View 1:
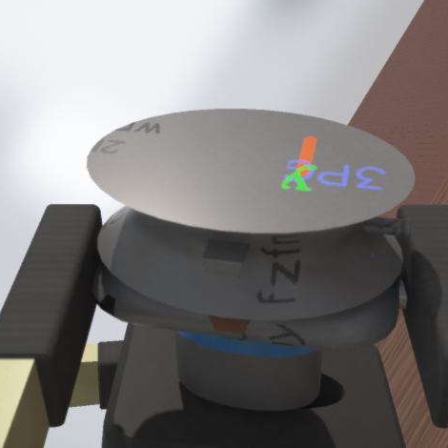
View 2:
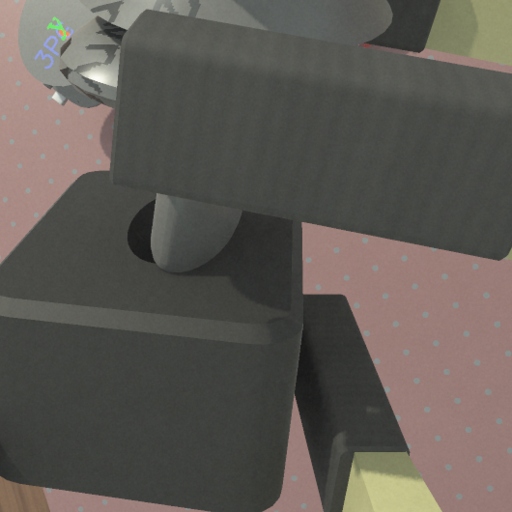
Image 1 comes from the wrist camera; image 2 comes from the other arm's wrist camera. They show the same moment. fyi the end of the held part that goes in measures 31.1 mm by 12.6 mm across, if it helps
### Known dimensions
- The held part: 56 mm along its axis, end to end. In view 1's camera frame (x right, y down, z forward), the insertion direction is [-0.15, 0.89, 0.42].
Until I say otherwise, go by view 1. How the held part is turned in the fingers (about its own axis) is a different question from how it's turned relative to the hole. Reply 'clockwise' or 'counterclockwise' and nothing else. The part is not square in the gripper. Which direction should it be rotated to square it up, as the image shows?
counterclockwise
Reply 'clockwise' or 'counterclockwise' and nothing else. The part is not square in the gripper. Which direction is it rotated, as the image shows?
clockwise
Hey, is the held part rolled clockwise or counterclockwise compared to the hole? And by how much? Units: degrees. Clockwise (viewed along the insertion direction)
10.7° clockwise
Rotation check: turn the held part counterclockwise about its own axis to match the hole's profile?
yes
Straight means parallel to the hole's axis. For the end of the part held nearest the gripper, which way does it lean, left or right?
left
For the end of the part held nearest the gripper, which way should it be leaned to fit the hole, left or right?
right
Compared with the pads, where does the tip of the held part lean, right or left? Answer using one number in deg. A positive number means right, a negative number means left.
0.0
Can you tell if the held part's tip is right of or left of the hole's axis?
left
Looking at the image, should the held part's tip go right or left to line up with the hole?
right
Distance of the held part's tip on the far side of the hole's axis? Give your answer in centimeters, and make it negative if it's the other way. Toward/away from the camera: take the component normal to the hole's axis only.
-0.56
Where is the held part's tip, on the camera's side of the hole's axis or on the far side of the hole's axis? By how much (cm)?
0.56 cm to the camera's side
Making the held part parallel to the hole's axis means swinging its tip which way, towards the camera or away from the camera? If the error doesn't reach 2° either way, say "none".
towards
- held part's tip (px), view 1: x=247, y=386
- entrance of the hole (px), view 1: x=270, y=382
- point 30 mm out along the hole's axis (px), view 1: x=294, y=270
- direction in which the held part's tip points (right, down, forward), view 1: [0.00, 0.85, 0.53]
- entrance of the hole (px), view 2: x=174, y=224
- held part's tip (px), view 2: x=197, y=227
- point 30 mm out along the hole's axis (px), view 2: x=181, y=51
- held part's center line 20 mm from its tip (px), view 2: x=217, y=117
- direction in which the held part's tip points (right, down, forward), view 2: [-0.12, 0.82, 0.57]
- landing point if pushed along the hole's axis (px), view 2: x=197, y=238
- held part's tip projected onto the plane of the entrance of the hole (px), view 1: x=246, y=394
